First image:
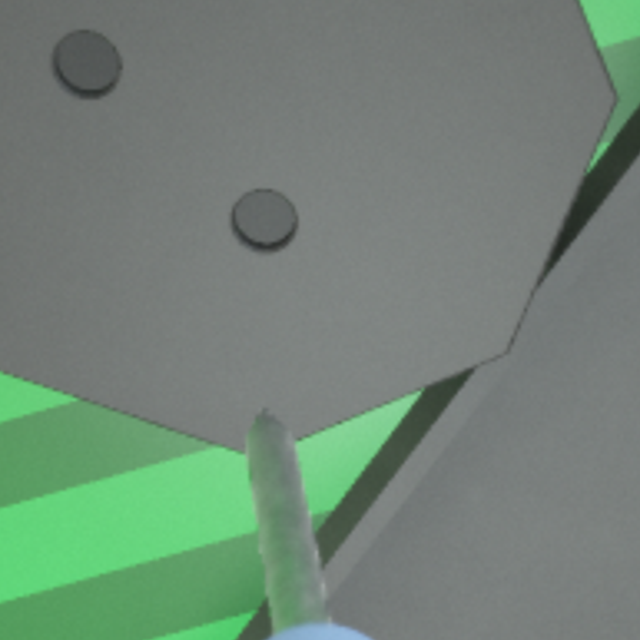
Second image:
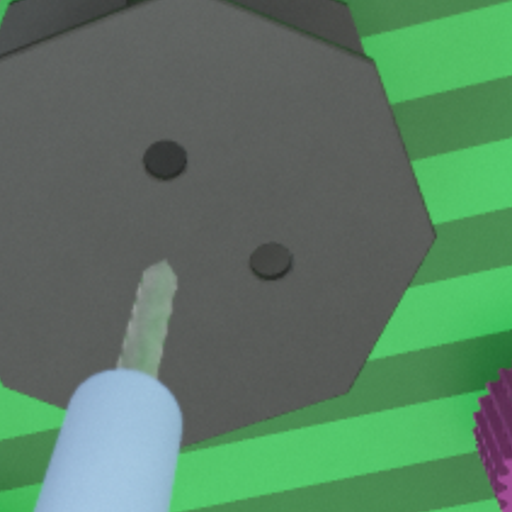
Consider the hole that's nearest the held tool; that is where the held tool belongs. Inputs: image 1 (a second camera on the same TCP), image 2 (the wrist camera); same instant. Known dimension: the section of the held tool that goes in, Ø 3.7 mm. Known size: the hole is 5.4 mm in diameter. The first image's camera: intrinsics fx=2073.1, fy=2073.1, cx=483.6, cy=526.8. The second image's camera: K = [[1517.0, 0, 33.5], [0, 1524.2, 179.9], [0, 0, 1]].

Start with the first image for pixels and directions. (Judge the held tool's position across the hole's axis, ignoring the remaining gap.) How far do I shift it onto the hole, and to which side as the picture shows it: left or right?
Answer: 2 mm to the left
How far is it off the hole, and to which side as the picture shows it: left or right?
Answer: 2 mm to the right
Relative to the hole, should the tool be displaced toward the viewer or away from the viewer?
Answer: Toward the viewer
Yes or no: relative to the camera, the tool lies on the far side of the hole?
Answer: Yes
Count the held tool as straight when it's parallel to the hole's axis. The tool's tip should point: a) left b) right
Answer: b
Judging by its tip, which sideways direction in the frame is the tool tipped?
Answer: Left
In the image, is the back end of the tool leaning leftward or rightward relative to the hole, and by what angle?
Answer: Rightward, 8°
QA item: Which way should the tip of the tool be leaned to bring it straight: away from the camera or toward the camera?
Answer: The tip should be leaned 3° away from the camera.
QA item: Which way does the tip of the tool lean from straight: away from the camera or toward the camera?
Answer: The tip leans 3° toward the camera.
